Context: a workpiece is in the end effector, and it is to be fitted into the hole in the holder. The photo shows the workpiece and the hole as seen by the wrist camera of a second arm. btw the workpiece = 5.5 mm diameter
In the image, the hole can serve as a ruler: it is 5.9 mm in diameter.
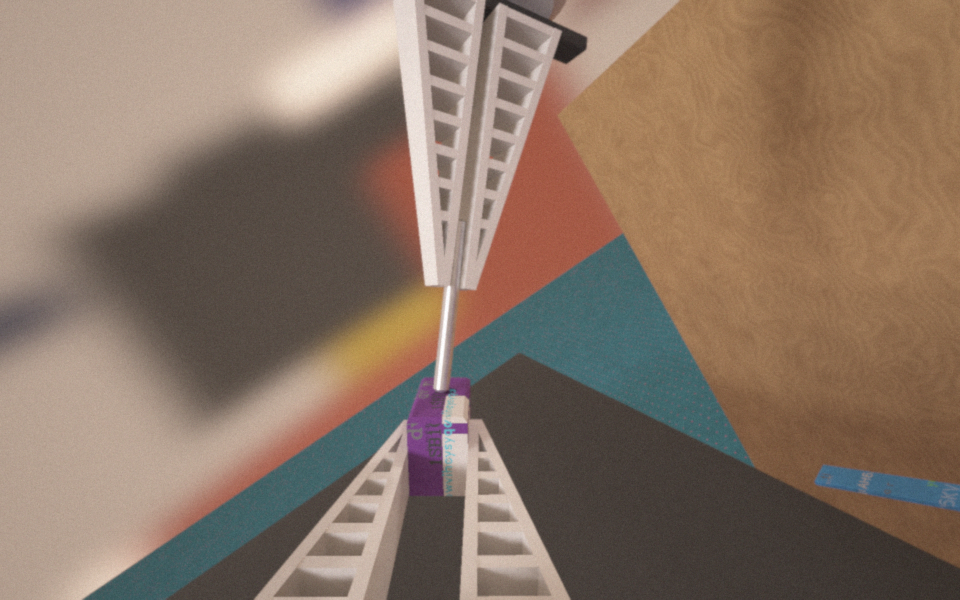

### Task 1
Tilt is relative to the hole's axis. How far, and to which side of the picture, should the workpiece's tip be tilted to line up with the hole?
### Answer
7.4° to the right
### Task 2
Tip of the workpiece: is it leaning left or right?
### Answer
Left.
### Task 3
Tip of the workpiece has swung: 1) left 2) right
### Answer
1
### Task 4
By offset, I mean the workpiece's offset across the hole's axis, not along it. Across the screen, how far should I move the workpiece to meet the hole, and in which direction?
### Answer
2.7 mm to the right
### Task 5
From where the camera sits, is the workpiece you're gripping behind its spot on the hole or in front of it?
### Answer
In front
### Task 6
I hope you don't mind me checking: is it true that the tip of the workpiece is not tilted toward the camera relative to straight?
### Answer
No
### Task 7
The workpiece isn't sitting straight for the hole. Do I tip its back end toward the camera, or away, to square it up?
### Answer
Toward
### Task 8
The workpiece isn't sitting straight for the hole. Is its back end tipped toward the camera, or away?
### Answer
Away
